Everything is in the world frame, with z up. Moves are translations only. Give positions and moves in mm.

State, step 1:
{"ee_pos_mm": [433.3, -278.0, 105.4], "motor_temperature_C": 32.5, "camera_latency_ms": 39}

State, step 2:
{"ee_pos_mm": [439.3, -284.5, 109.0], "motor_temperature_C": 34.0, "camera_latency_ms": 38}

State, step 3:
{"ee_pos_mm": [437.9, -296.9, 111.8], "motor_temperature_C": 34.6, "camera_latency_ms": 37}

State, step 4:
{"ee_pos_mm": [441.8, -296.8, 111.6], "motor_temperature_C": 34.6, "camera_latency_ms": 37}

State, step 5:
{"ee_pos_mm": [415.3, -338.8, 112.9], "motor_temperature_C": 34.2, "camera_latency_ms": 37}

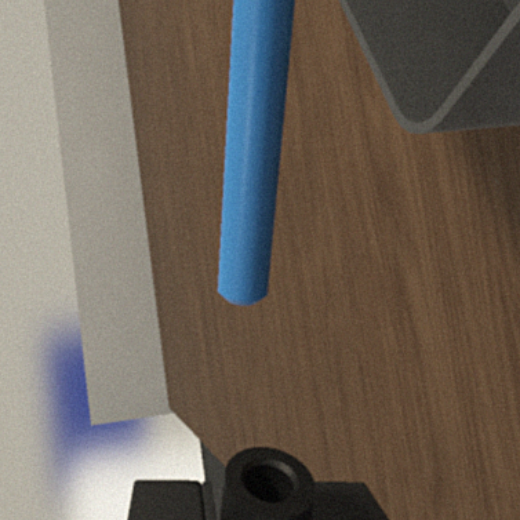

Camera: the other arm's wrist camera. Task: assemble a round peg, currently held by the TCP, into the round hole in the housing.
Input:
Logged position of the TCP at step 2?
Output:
[439.3, -284.5, 109.0]
